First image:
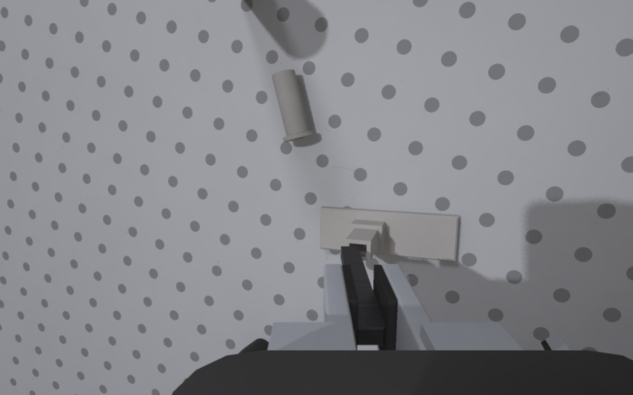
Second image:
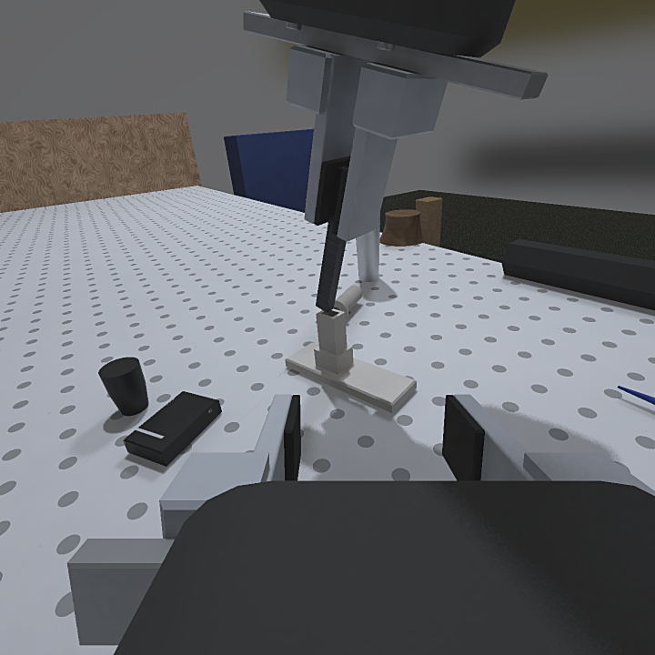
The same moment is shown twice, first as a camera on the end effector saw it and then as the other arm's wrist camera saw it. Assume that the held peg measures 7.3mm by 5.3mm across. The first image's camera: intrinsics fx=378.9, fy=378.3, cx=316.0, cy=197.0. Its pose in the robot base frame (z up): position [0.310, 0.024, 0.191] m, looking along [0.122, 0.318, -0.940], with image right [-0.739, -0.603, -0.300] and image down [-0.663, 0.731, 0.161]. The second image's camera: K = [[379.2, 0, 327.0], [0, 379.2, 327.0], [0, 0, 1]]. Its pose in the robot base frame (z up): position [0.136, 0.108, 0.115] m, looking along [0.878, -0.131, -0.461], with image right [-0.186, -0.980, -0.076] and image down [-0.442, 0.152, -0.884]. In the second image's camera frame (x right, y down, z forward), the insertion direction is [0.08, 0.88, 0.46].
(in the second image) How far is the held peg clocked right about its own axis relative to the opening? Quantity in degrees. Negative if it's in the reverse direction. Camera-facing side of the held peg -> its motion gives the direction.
0
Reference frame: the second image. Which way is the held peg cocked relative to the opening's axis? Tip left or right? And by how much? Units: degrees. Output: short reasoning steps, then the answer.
Tip at (324, 308)
30 mm back along its center line: (333, 254)
If it were straight, that would be at (319, 248)
The difference has a component of 13.9 px right
At about 2.23 px/mm, that's 13.9 / 2.23 = 6.2 mm
Its back end leans asin(6.2 / 30) = 12° that way, so its tip points left
So: Left, 12°
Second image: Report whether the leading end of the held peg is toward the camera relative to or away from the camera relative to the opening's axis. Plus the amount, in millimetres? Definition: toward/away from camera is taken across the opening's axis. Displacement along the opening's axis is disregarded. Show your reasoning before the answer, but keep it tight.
The second image: tip at (324, 308), opening at (330, 313)
The first image: tip at (349, 251), opening at (357, 250)
Let g be the gap along the axis, d the offset away from the second image's camera, and s the offset to the right in the second image
s ≈ -2.8 mm
In the second image it looks 2.7 mm out along the axis: 0.9 g + 0.43 d = 2.7
In the first image it looks -2.6 mm across the axis (right is positive): -0.96 d + 0.29 s = -2.6
Solving: g = 2.1 mm, d = 1.9 mm
So: Away, 1.9 mm
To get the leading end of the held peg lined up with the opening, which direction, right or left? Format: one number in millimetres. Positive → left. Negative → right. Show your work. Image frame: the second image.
Tip at (324, 308), opening at (330, 313)
Gap along the axis ≈ 2.1 mm
Pushed straight in, it lands at (324, 311)
Its miss has a component of 5.6 px left
Scale that way ≈ 2.03 px/mm
Offset = 5.6 / 2.03 = 2.8 mm
So: -2.8
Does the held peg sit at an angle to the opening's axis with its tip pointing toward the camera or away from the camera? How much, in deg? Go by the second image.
Away, 13°
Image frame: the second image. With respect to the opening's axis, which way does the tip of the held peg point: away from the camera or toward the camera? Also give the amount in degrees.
Away, 13°
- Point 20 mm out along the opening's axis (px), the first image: (347, 265)
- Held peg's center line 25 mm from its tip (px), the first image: (355, 274)
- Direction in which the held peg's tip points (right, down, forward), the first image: [0.00, -0.19, 0.98]
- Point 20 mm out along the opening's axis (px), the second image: (327, 274)
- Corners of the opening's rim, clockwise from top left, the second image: (320, 313), (328, 309), (339, 312), (332, 316)
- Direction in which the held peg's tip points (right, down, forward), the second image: [-0.14, 0.76, 0.63]
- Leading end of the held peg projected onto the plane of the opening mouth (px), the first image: (350, 250)
